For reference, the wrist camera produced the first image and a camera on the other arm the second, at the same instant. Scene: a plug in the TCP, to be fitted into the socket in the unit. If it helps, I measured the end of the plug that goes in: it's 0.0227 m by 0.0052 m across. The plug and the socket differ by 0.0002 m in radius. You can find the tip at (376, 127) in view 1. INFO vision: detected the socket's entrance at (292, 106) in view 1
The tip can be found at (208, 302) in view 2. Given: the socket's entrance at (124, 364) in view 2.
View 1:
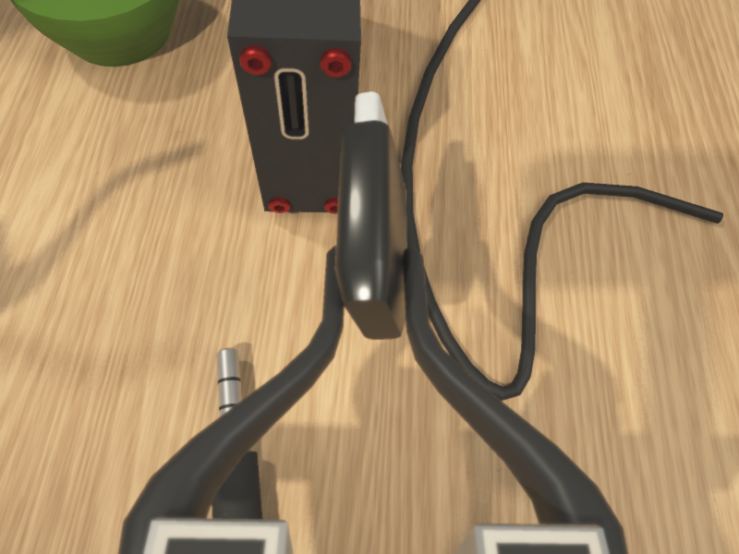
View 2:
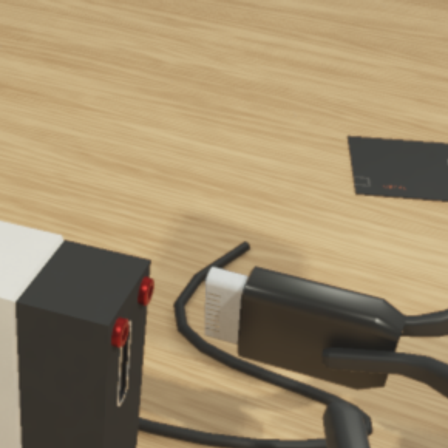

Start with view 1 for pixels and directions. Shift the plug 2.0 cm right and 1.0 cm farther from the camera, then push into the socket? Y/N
No. That move goes the wrong way. Swing the plug's rear end 2° right, pivoting on its tip. Roll it 15° clockwise, as seen from its rear end. Move the plug 2.0 cm left and 1.0 cm farther from the camera. Then slide it straight in.
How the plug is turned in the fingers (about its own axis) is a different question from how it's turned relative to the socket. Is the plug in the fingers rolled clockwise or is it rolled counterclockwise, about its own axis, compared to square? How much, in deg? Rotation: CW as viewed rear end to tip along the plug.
Counterclockwise, 15°
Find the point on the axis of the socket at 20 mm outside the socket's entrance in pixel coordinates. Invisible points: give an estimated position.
(289, 171)
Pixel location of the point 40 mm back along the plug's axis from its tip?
(374, 289)
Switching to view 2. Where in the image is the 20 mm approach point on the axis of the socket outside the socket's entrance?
(201, 385)
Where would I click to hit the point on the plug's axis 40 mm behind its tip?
(367, 345)
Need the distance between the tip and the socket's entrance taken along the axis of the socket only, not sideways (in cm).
1.5 cm
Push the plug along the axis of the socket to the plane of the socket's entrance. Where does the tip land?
(153, 289)
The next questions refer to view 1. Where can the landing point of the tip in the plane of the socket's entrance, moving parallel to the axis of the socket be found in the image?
(375, 79)
